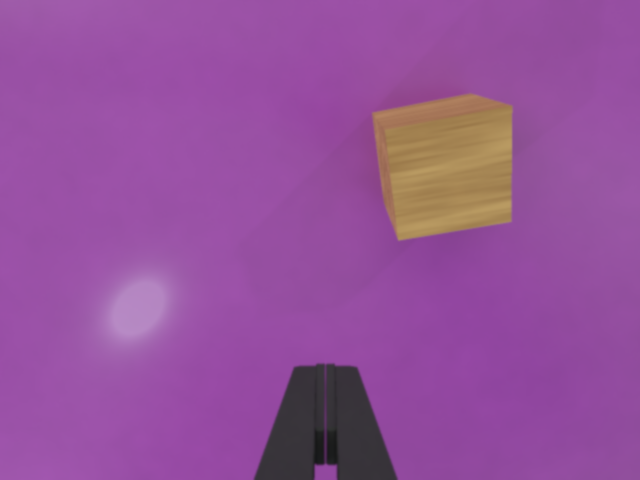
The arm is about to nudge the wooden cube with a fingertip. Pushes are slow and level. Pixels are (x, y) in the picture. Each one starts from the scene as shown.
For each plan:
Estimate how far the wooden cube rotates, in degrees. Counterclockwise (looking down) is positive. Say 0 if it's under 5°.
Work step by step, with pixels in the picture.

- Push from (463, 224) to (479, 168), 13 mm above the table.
Center of mass: (436, 163)
Looking along the push, its line passes 26 mm right of the center of mass.
Pushing on the right turns it counterclockwise.
Answer: 27

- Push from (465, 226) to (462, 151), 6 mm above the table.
Center of mass: (436, 163)
Looking along the push, its line passes 18 mm right of the center of mass.
Pushing on the right turns it counterclockwise.
Answer: 22
